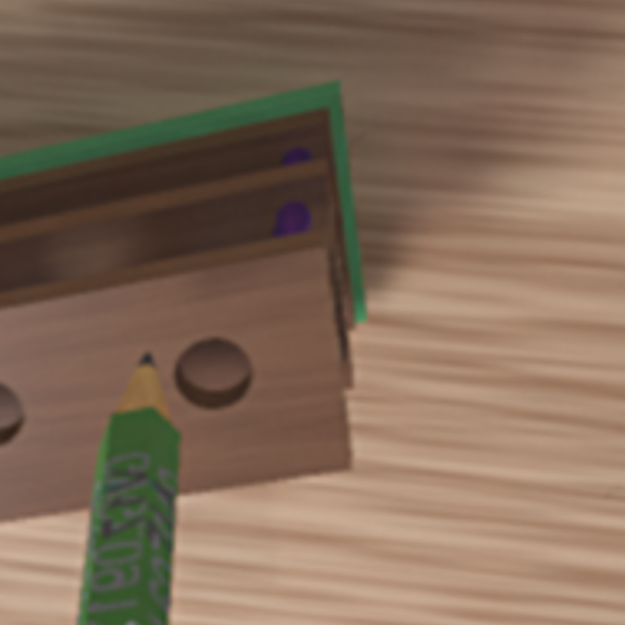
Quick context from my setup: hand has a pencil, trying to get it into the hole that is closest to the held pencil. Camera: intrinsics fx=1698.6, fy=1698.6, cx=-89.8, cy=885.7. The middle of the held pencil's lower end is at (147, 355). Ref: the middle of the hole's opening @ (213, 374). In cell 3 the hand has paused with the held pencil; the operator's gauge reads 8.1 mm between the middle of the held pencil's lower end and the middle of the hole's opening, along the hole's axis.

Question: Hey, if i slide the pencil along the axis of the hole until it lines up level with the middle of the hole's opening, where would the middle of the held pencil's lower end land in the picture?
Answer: (152, 328)
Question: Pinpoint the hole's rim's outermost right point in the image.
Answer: (252, 379)
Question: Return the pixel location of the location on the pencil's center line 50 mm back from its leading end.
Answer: (129, 550)
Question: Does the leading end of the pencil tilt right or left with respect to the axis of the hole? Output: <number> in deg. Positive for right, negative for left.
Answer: -3
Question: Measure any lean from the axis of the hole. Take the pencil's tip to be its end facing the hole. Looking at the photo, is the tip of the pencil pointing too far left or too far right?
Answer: It's pointing too far left.
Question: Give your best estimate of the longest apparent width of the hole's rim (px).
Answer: 79 px
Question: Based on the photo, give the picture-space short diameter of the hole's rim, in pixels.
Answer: 72 px
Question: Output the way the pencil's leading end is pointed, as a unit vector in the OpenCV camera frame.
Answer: [0.14, -0.69, 0.71]
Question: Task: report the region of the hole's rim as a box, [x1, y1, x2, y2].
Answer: [174, 337, 253, 409]
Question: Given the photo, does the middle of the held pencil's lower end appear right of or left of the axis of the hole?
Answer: left
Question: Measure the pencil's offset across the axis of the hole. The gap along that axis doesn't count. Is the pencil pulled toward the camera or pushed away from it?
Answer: pulled
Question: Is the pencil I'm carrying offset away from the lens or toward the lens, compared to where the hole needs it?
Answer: It's offset toward the lens.
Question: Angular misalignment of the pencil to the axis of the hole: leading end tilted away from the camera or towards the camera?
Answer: away
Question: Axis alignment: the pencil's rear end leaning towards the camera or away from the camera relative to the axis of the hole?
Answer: towards
